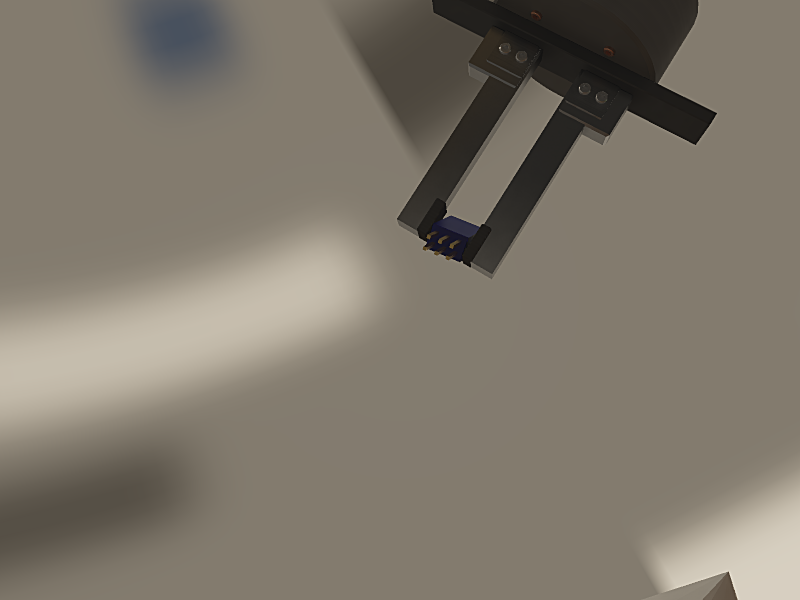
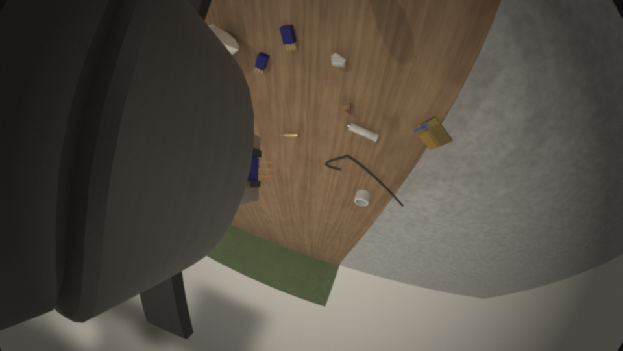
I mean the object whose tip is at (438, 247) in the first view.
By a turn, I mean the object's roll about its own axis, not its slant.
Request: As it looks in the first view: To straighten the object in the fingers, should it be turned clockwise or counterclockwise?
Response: clockwise

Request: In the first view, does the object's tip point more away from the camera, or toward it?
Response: toward
